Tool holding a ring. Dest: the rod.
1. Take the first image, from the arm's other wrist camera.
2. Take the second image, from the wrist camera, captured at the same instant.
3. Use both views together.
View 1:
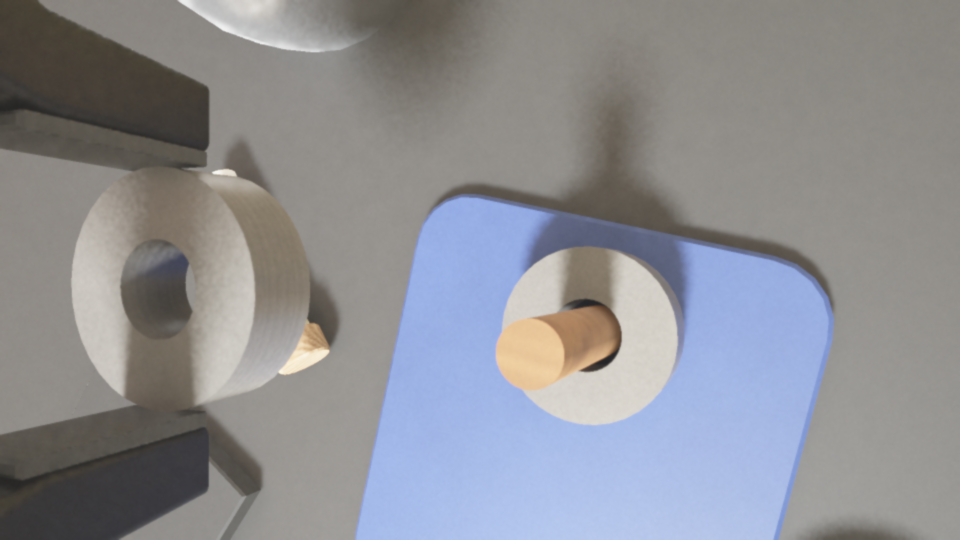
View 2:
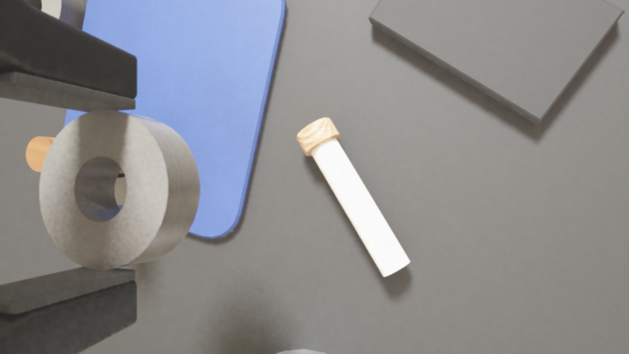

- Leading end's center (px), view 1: (220, 285)
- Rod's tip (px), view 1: (529, 354)
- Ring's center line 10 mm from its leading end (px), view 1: (164, 289)
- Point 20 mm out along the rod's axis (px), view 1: (470, 374)
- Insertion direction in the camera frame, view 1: [0.40, 0.00, 0.92]
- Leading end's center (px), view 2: (138, 189)
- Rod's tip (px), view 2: (39, 154)
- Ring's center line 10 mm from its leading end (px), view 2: (104, 189)
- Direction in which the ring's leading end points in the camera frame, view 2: [0.31, 0.04, 0.95]
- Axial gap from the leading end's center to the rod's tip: 12.4 mm
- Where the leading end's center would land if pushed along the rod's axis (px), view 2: (171, 188)
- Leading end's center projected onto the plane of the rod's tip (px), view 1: (276, 284)
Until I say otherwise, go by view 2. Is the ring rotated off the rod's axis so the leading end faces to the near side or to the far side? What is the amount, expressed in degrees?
1° to the near side
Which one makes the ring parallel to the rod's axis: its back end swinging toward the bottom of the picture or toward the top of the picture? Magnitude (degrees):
2° down
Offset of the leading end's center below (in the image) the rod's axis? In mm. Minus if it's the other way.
8.2
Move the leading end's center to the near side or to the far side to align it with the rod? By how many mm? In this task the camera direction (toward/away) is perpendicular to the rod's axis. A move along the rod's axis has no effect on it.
43.0 mm to the far side
